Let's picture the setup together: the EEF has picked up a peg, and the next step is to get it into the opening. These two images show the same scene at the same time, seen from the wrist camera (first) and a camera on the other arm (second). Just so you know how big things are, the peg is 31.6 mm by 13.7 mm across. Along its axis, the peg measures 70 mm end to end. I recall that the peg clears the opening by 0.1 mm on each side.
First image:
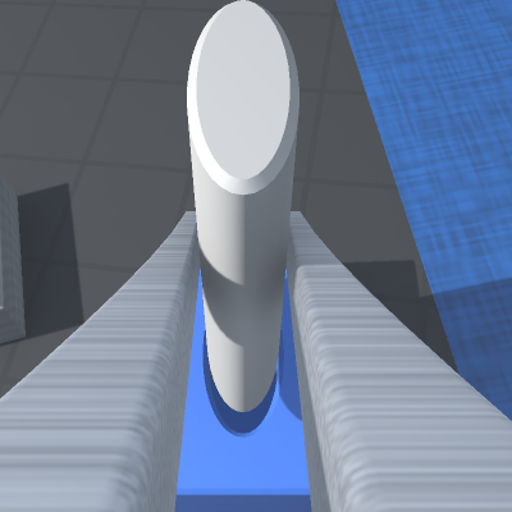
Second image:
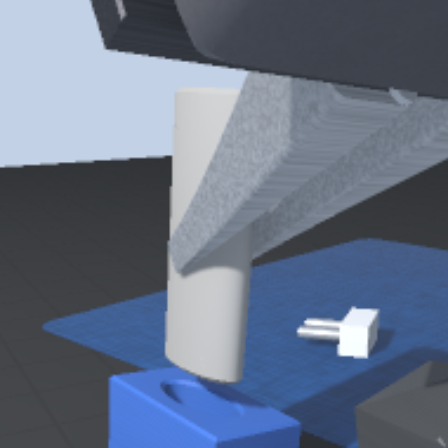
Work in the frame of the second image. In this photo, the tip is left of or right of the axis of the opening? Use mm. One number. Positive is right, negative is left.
-0.1
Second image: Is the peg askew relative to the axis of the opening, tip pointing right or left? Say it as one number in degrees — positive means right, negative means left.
0
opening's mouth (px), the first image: (243, 349)
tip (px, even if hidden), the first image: (243, 330)
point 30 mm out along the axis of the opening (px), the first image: (243, 275)
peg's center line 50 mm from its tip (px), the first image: (243, 175)
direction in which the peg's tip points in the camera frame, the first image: [0.00, 0.63, 0.78]
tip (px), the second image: (202, 368)
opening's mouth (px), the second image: (200, 397)
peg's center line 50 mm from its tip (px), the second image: (213, 175)
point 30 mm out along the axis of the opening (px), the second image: (207, 289)
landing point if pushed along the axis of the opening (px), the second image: (200, 397)
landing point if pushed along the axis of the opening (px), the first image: (243, 349)
